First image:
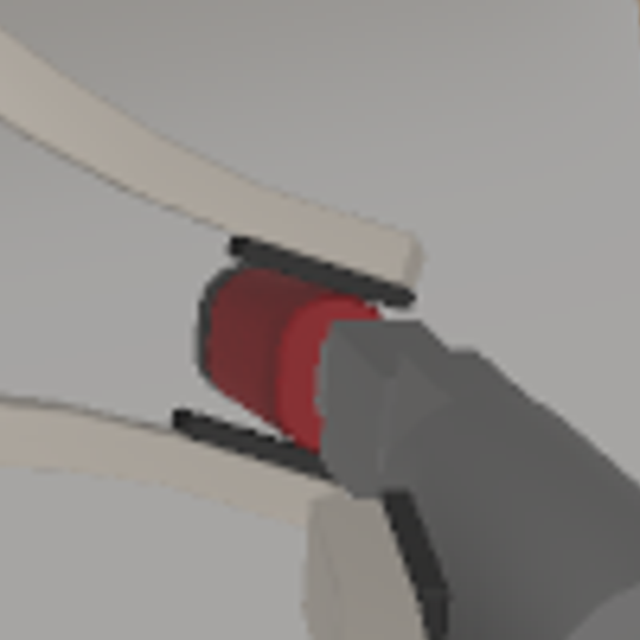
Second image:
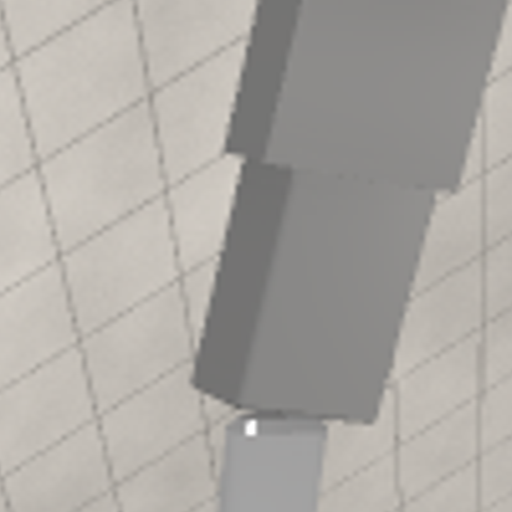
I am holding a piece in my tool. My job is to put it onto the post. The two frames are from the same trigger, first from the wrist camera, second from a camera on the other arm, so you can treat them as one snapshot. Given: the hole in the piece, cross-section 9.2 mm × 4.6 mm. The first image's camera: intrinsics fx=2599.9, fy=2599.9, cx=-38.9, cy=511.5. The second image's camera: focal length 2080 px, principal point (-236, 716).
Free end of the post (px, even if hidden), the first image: (389, 402)
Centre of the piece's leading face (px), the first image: (370, 391)
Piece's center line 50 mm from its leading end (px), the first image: (557, 590)
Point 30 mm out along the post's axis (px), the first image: (469, 441)
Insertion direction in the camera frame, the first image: [-0.04, -0.14, 0.99]
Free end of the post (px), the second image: (278, 414)
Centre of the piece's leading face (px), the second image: (281, 405)
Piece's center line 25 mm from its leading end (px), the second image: (362, 82)
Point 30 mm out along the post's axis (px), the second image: (327, 29)
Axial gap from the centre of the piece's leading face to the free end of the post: 1.5 mm
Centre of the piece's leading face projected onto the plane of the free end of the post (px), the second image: (279, 424)
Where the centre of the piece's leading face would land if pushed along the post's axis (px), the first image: (366, 389)
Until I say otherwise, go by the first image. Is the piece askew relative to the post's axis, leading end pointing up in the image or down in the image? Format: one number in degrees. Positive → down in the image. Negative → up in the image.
-11
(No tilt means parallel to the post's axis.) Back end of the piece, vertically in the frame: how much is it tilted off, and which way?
11°, down
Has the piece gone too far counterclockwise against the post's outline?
Yes
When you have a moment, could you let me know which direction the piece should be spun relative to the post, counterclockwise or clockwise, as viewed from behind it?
Clockwise
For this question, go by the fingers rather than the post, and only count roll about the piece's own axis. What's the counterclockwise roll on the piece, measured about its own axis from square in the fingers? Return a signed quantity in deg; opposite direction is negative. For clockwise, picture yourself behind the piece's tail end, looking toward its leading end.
-1
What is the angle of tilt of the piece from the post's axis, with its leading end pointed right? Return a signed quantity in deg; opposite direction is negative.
-4
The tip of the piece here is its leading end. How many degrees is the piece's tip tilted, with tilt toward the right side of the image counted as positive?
-4°
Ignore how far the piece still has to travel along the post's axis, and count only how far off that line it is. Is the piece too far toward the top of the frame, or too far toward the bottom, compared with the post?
Too far toward the top
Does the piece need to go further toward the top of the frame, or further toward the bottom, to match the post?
Further toward the bottom
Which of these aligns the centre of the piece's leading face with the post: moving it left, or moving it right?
Right
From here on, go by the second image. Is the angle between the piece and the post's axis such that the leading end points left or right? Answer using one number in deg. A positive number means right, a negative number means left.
-7
